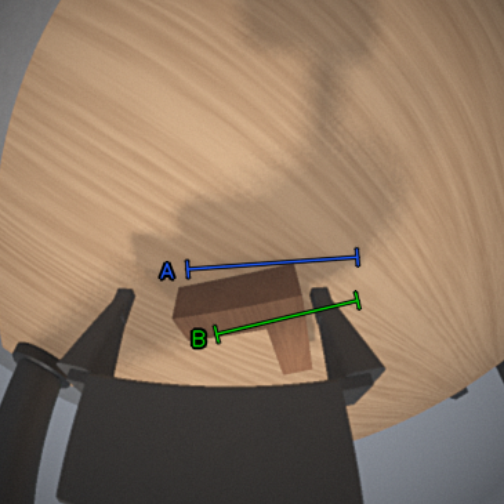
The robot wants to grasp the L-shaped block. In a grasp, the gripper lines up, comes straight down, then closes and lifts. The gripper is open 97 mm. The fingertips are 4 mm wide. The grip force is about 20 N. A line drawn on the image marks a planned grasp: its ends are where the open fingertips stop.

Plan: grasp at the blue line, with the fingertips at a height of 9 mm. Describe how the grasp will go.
The fingers miss it, and close on air.
